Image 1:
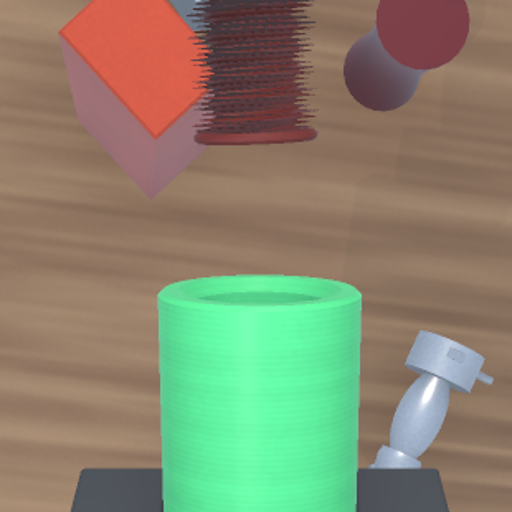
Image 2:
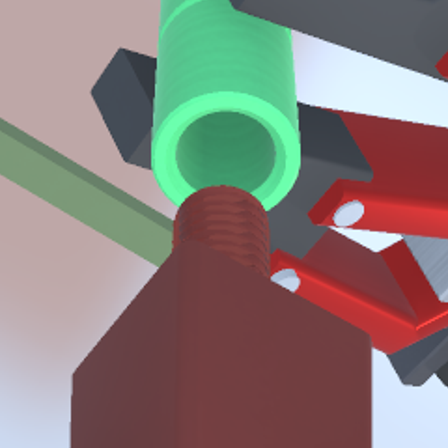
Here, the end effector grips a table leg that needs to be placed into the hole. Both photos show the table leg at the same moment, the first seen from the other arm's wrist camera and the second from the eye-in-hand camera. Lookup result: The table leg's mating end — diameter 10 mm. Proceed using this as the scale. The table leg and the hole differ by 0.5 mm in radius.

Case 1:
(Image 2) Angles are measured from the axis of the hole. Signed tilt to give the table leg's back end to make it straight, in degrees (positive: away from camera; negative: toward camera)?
-2°
